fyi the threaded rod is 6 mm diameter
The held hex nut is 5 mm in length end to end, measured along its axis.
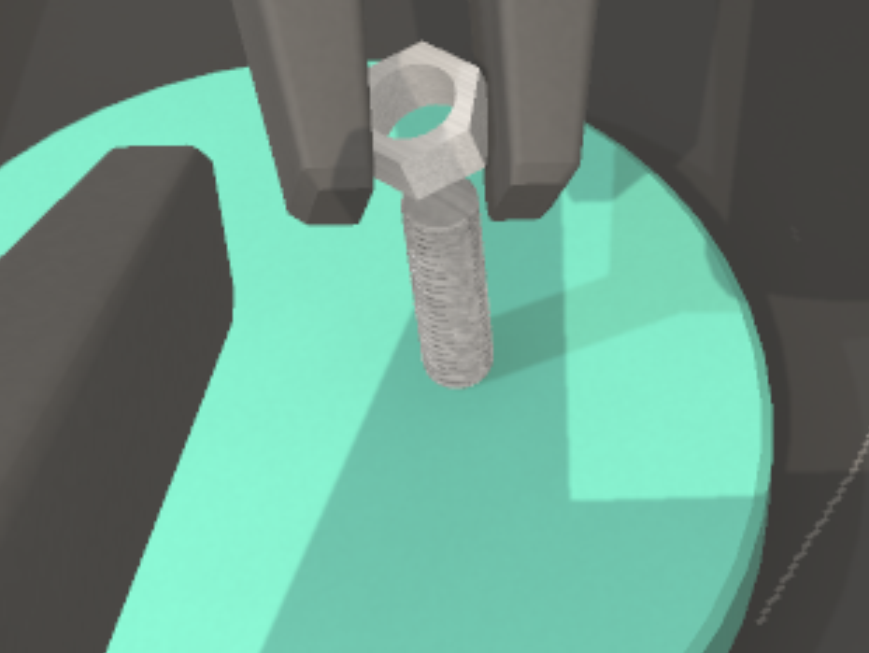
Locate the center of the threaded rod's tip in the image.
(439, 198)
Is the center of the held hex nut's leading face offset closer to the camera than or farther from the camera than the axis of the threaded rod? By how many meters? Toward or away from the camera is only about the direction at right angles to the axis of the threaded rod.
0.0027 m farther
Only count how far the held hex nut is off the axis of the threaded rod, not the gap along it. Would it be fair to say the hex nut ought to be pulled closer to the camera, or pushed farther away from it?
pulled
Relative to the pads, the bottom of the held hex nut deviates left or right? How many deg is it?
22.3° right
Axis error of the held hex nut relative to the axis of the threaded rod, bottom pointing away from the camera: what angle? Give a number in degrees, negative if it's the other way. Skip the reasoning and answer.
+1.3
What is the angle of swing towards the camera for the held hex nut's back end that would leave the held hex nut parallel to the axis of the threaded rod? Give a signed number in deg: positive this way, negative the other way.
-1.3
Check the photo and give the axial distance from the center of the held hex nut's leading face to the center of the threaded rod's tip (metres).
0.0037
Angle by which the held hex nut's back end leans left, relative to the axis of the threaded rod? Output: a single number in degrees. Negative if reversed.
+11.2
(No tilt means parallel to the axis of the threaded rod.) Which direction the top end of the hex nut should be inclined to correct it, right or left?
It should be inclined to the right.
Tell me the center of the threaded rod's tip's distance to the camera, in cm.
17.3 cm
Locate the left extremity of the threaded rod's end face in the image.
(400, 203)
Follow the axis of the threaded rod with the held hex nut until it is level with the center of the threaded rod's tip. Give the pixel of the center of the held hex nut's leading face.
(433, 171)
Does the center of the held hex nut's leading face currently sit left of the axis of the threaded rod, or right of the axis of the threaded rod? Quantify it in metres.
0.0002 m left
